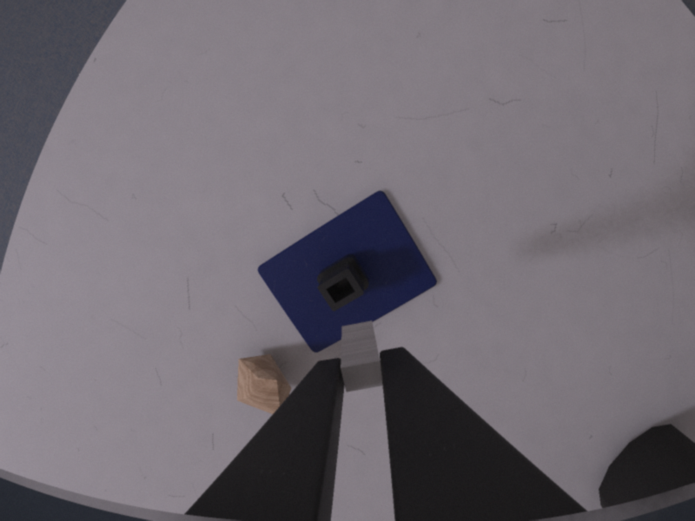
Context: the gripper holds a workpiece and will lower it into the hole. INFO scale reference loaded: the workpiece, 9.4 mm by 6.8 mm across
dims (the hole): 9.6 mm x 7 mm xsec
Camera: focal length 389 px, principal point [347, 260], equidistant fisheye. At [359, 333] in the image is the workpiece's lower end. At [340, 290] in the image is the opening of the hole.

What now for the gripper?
Tilt the workpiece's tail end 3° left and 2° away from the camera, pivoting on its leading end. Roll it 21° counterclockwise, as seen from its tail end. Shift the workpiece 8.8 mm left and 1.2 mm toward the camera. Then guide it straight in.
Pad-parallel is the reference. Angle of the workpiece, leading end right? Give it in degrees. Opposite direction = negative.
-2
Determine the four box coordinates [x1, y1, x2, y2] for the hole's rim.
[325, 277, 355, 303]
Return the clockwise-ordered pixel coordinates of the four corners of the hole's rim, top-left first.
[325, 289], [345, 277], [355, 291], [335, 303]
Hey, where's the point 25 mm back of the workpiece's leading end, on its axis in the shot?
[362, 369]
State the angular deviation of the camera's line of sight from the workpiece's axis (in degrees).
21°
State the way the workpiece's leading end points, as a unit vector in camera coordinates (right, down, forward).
[0.00, -0.17, 0.98]
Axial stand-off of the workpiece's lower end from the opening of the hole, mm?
39.2 mm
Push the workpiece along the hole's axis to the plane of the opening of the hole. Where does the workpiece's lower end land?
[361, 296]
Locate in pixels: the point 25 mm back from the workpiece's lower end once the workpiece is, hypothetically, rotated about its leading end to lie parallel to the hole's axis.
[356, 371]
